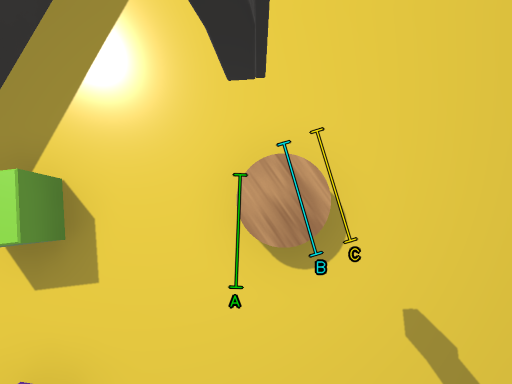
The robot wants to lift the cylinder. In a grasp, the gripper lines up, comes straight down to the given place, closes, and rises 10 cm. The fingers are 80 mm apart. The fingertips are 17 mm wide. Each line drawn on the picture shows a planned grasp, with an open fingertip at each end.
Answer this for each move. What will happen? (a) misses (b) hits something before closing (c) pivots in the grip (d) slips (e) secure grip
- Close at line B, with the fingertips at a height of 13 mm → e
